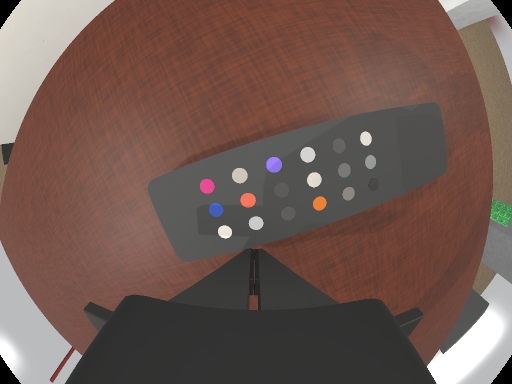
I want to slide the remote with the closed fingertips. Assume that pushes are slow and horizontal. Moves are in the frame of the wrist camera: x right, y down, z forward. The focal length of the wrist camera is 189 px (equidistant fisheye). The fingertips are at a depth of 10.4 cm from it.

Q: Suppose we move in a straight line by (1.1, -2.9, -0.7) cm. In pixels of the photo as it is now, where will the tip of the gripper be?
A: (276, 206)

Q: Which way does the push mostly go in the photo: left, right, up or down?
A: up

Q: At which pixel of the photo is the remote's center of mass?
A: (329, 169)

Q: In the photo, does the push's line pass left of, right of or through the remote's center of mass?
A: Left of it

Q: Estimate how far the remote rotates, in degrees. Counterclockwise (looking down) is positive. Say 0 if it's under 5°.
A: -13
